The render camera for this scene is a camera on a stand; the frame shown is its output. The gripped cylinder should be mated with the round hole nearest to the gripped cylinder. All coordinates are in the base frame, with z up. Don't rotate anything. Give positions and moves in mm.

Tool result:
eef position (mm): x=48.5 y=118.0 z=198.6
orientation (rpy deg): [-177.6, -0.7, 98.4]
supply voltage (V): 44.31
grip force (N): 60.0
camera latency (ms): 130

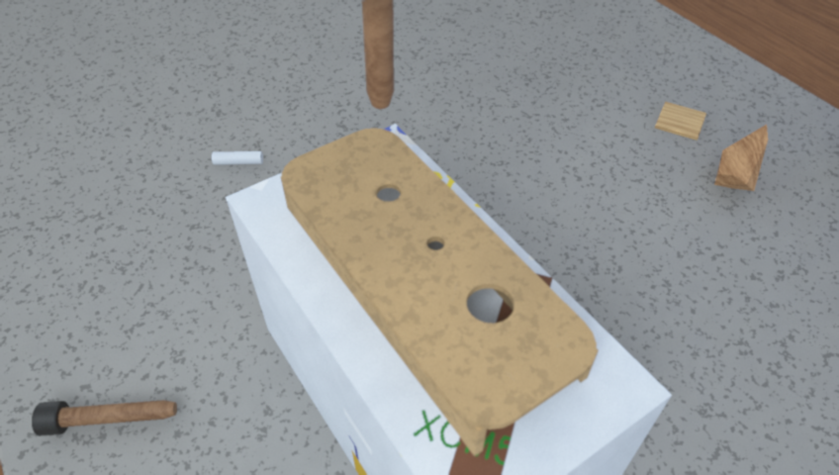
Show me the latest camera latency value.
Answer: 130 ms
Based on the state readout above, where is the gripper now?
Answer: x=48.5 y=118.0 z=198.6
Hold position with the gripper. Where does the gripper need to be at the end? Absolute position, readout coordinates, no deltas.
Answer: x=48.5 y=118.0 z=198.6
